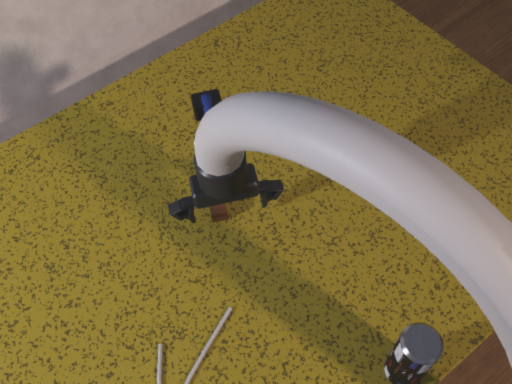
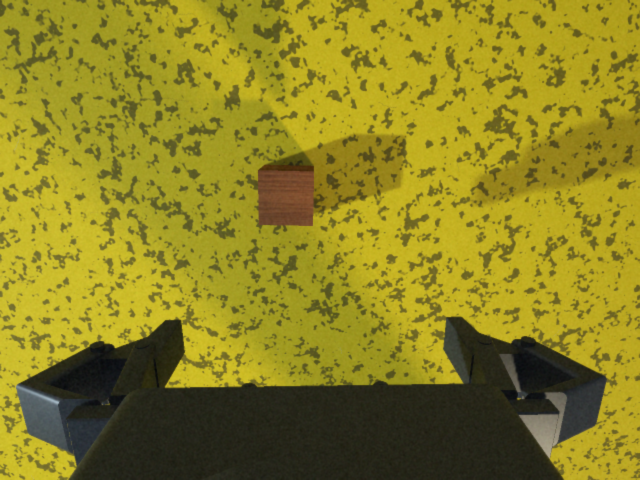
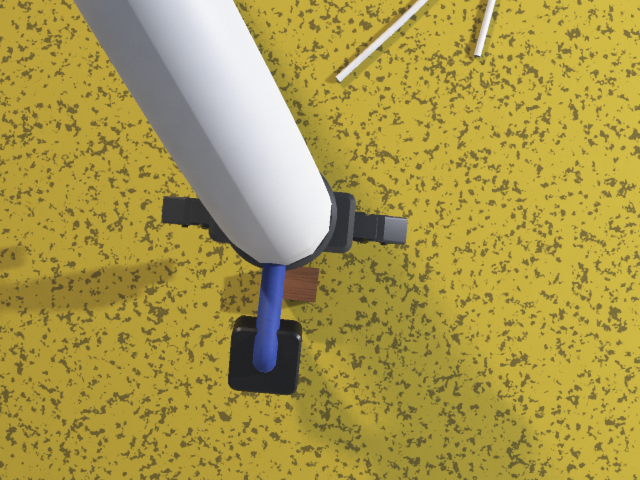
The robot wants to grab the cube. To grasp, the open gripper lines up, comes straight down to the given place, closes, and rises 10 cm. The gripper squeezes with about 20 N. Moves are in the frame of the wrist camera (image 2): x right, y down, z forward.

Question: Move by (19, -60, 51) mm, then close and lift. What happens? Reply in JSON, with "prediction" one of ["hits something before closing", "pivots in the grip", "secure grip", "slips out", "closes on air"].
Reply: {"prediction": "secure grip"}

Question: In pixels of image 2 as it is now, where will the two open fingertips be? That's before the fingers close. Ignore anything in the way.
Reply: (252, 200) and (449, 199)
